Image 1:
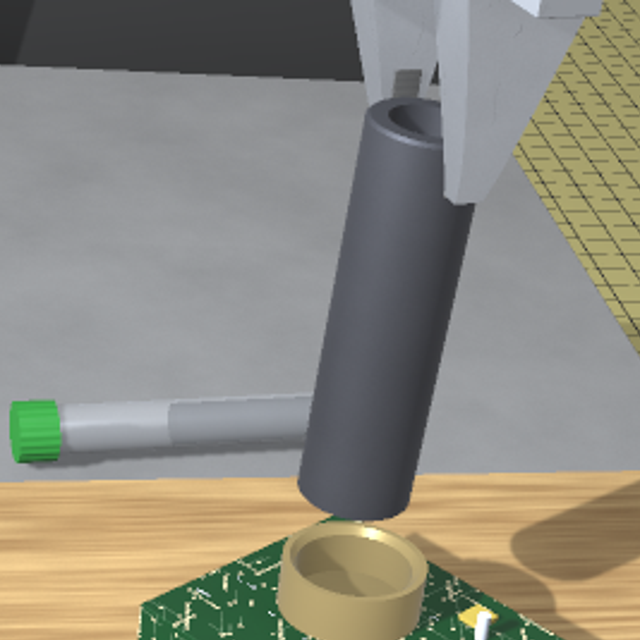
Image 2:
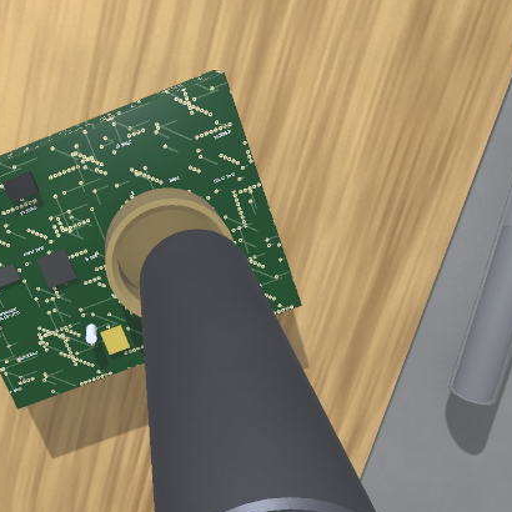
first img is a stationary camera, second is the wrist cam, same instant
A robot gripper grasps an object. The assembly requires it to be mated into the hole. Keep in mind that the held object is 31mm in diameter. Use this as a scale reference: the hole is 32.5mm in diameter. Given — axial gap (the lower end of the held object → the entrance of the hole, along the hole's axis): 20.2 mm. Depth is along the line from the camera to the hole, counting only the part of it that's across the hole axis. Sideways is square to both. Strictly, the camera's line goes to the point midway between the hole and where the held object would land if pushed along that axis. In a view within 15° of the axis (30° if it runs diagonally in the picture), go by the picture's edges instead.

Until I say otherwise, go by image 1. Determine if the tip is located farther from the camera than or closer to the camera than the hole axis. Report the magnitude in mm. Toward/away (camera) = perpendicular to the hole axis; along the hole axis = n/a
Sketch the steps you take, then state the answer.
Image 1: tip at (353, 489), hole at (355, 560)
Image 2: tip at (195, 282), hole at (170, 262)
Let g be the gap along the axis, d the offset away from image 1's camera, and s the offset to the right in image 1
s ≈ -3.2 mm
In image 1 it looks 18.9 mm out along the axis: 0.85 g + 0.53 d = 18.9
In image 2 it looks 4.7 mm across the axis (right is positive): 0.65 d - 0.76 s = 4.7
Solving: g = 20.1 mm, d = 3.5 mm
Answer: Farther, 3.5 mm
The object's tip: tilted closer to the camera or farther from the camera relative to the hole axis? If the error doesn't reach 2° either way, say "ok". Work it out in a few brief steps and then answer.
If it were straight, the object would be seen about 60° from end-on
It's seen about 59° from end-on
Its tail end leans 60 - 59 = 1° closer to the camera, so its tip points farther from the camera
Answer: ok
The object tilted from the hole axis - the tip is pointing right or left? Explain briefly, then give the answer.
Tip at (353, 489)
50 mm back along its center line: (386, 327)
If it were straight, that would be at (377, 325)
The difference has a component of 9.5 px right
At about 3.88 px/mm, that's 9.5 / 3.88 = 2.4 mm
Its tail end leans asin(2.4 / 50) = 3° that way, so its tip points left
Answer: Left
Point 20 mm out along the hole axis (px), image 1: (364, 498)
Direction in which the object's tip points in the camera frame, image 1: [-0.14, 0.82, 0.56]
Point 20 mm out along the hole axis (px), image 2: (178, 285)
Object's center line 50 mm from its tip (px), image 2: (220, 373)
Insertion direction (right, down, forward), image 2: [-0.02, -0.29, 0.96]
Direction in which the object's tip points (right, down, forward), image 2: [0.01, -0.32, 0.95]
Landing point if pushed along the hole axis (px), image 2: (185, 259)
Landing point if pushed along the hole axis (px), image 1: (344, 551)
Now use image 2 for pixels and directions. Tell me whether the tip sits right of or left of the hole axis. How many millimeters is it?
Right, 4.6 mm
